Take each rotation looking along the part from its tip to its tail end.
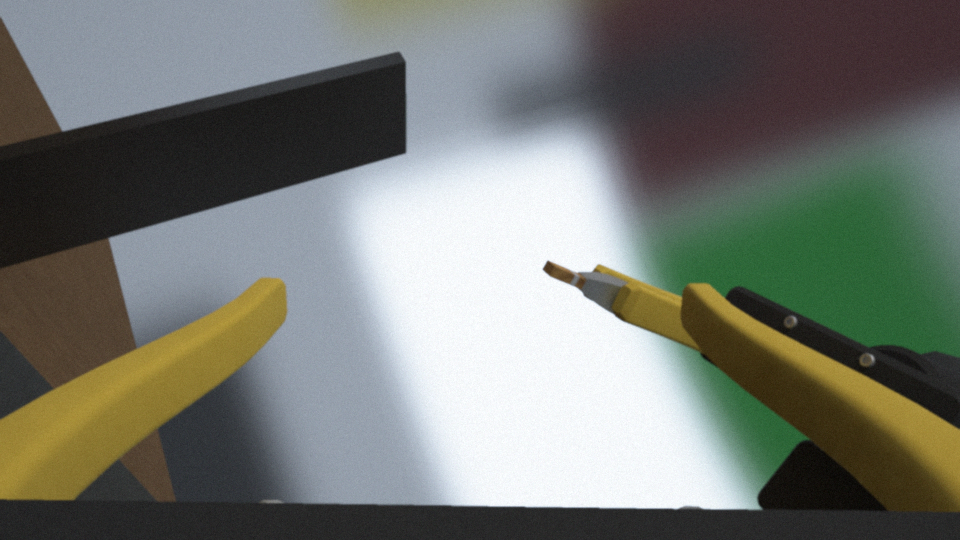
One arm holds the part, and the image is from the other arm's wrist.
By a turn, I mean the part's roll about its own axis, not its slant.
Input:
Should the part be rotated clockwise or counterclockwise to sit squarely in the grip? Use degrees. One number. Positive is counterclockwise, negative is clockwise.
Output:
5.4
